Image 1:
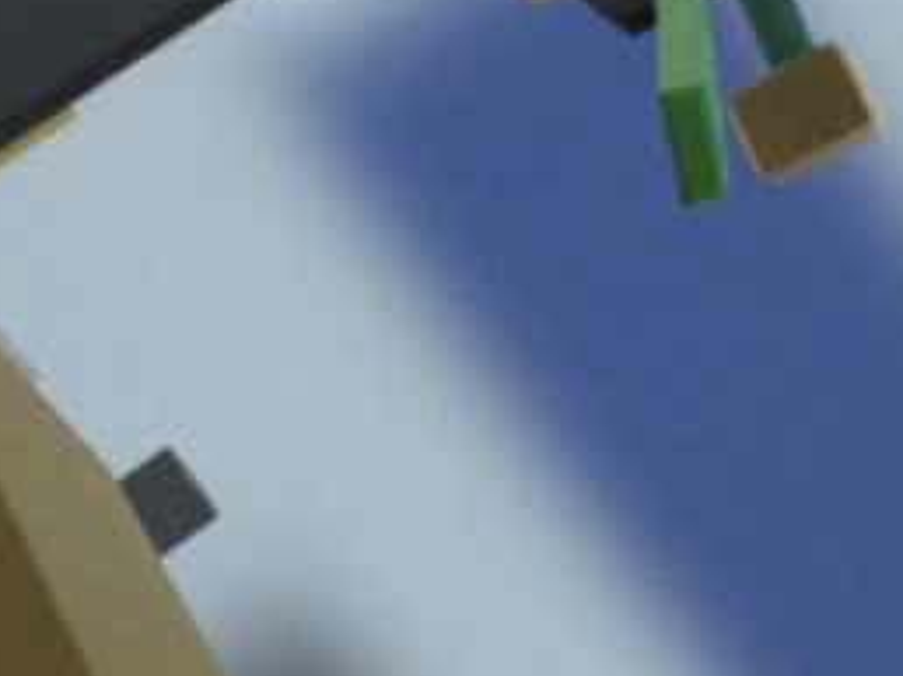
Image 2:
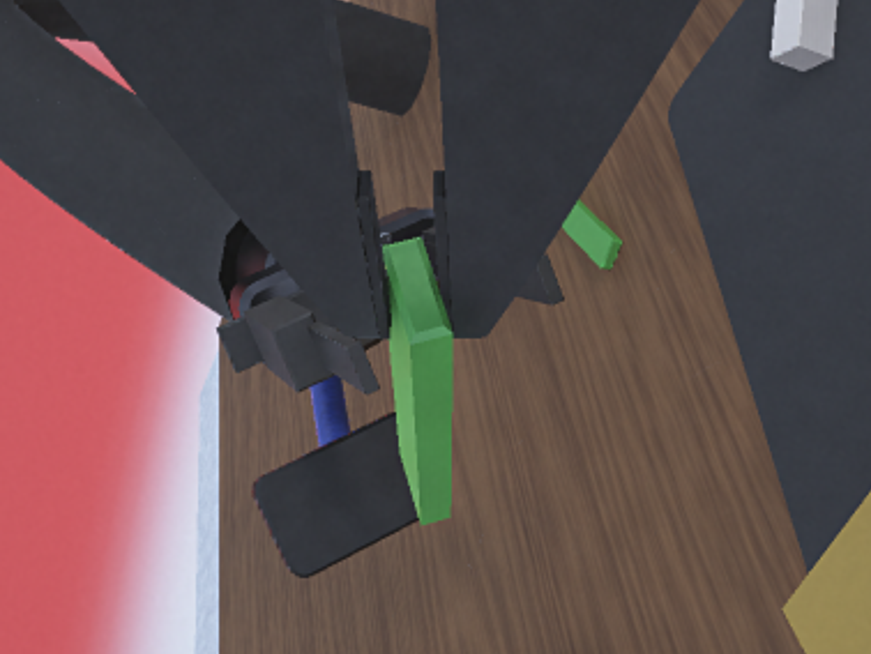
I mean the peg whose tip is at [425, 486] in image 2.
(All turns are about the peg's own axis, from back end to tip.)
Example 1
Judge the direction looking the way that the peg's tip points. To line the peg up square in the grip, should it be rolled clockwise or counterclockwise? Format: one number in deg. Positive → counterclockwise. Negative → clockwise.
-17
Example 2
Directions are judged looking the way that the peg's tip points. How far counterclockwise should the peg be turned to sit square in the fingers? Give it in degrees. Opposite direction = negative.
-17
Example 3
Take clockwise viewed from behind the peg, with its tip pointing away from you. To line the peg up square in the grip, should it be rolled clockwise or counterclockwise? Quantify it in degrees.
17 degrees clockwise
